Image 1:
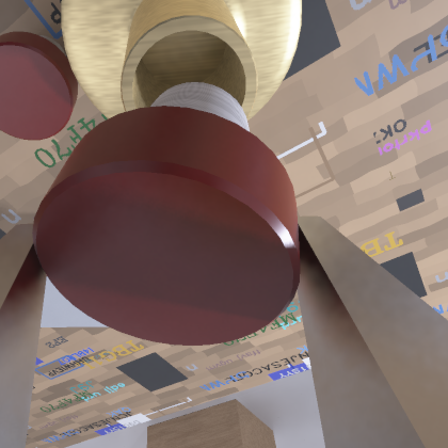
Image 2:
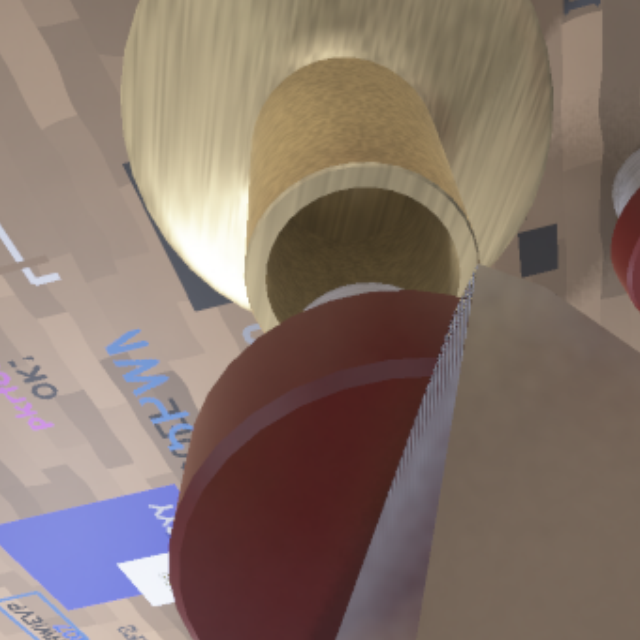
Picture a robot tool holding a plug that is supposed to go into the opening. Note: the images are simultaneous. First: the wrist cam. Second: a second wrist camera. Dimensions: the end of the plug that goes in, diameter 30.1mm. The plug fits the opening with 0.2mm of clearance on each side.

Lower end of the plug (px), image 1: (196, 132)
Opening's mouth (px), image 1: (189, 92)
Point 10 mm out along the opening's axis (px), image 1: (191, 108)
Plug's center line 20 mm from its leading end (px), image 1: (183, 184)
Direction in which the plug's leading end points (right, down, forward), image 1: [0.17, -0.71, 0.69]
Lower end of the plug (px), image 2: (367, 368)
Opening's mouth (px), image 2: (364, 284)
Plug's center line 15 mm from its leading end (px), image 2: (379, 422)
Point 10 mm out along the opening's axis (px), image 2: (369, 321)
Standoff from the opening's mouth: 20.9 mm
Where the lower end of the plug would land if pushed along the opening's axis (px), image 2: (356, 286)
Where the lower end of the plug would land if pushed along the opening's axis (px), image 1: (191, 95)
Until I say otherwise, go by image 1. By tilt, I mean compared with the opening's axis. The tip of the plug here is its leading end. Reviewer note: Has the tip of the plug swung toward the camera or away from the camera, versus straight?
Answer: The tip has swung 2° toward the camera.
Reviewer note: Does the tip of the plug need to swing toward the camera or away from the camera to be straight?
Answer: The tip needs to swing 2° away from the camera.
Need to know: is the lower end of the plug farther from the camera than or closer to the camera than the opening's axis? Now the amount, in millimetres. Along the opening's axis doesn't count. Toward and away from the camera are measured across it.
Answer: 1.1 mm farther
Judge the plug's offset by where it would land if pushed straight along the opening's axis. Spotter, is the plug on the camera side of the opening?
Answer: No
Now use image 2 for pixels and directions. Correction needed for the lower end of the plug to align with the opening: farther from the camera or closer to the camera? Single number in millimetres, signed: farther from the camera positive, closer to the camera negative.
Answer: -0.1
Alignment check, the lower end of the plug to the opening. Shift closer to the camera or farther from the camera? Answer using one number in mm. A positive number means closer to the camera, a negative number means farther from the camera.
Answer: 0.1
